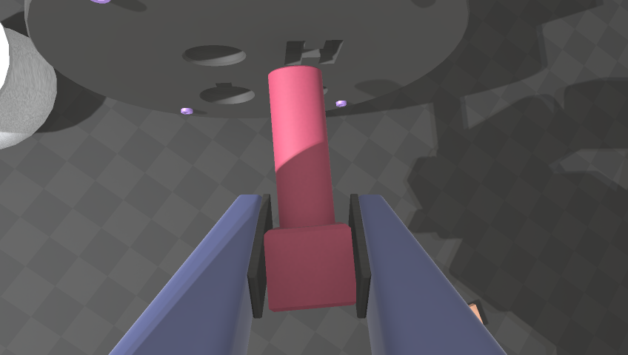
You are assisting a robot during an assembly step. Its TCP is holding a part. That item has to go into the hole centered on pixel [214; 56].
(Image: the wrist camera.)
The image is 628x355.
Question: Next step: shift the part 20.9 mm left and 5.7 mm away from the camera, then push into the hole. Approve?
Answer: No. Roll the part 7° clockwise, as seen from its back end. Then make that move, and guide it straight in.
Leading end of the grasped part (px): (294, 72)
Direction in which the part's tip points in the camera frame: [-0.09, -0.99, 0.09]
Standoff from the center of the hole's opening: 7.7 mm
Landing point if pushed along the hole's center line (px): (292, 44)
